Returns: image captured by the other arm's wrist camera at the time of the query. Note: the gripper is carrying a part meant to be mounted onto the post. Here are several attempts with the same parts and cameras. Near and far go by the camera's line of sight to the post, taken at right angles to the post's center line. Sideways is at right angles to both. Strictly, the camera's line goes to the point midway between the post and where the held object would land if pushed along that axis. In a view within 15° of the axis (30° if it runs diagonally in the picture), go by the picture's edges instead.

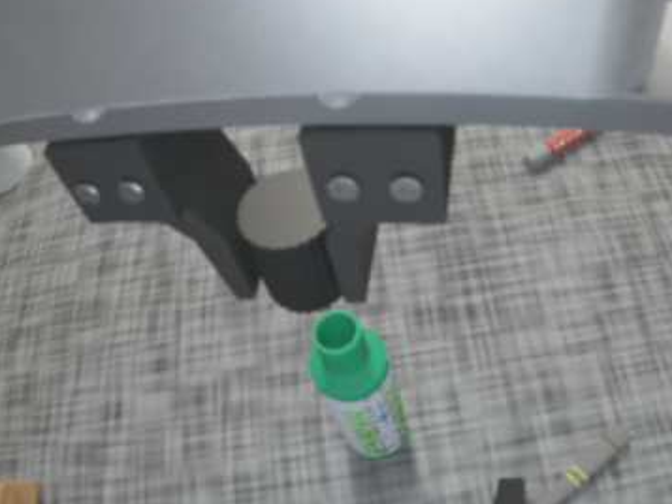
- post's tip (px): (336, 331)
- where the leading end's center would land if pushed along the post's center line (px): (335, 338)
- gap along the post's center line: 25.2 mm

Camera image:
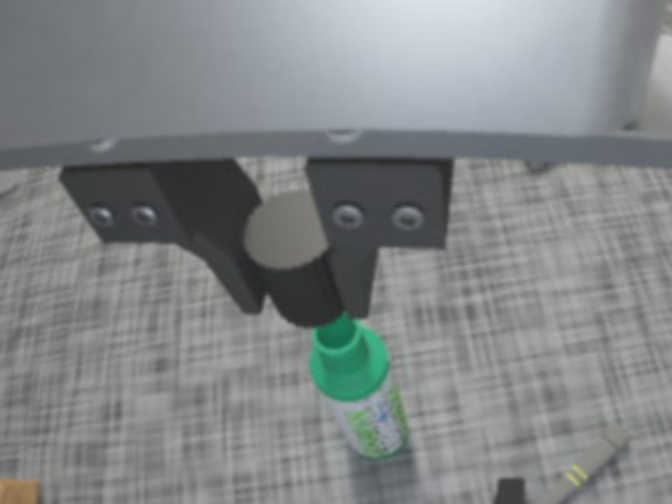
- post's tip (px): (336, 331)
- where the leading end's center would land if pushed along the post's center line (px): (334, 339)
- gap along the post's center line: 20.0 mm

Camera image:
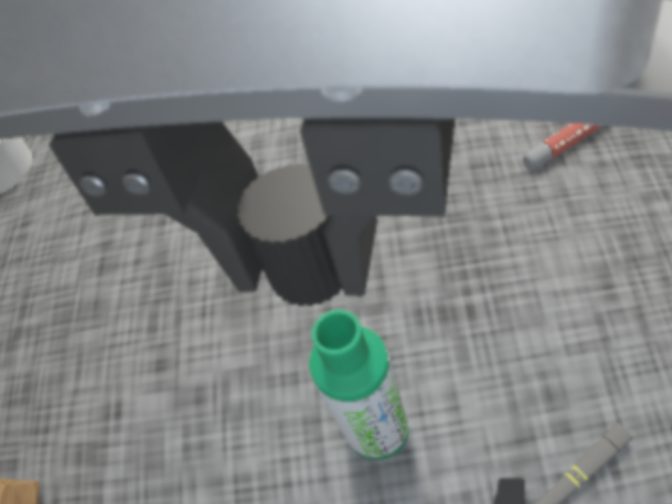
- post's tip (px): (336, 331)
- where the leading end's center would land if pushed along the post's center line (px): (336, 331)
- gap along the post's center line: 24.7 mm

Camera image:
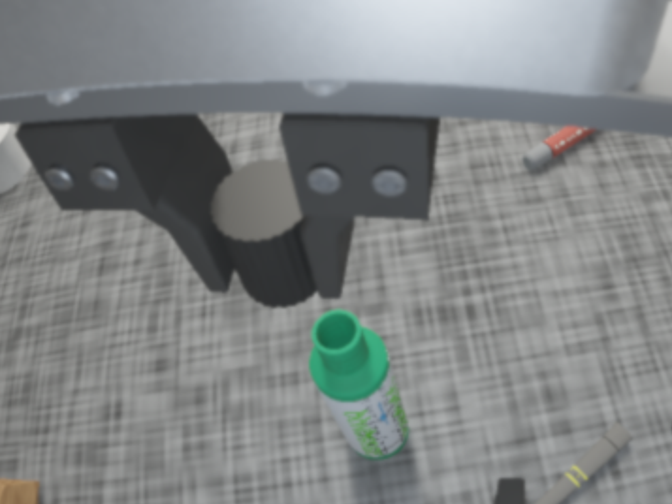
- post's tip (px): (336, 331)
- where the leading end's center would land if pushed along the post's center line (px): (319, 343)
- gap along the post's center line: 29.2 mm

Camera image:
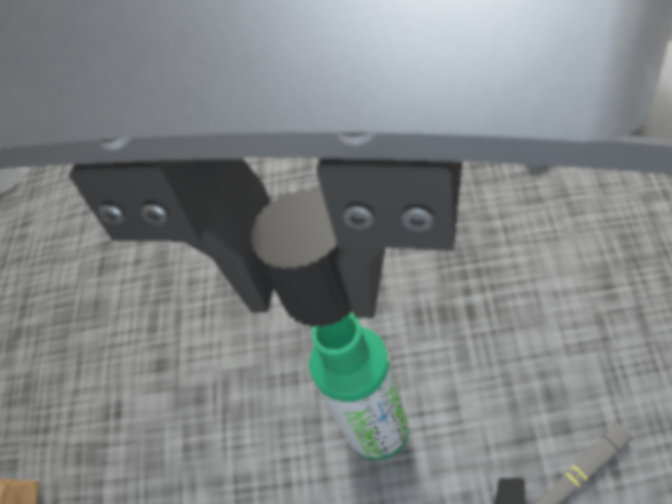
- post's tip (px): (336, 331)
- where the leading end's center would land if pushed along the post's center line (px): (340, 336)
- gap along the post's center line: 19.0 mm

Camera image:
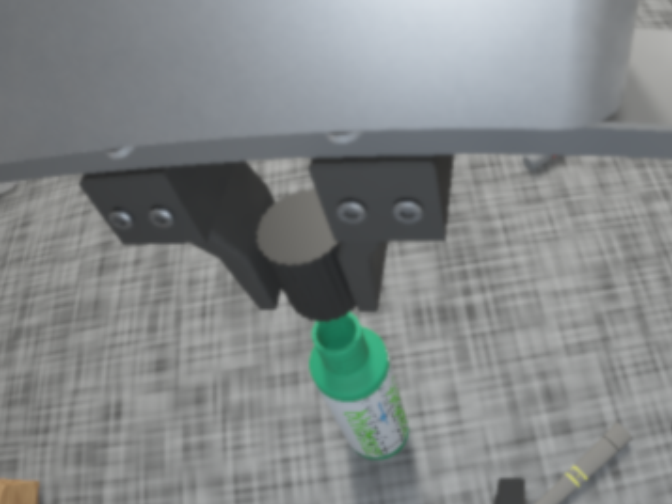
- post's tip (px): (336, 331)
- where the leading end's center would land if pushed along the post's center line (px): (341, 324)
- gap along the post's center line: 15.7 mm
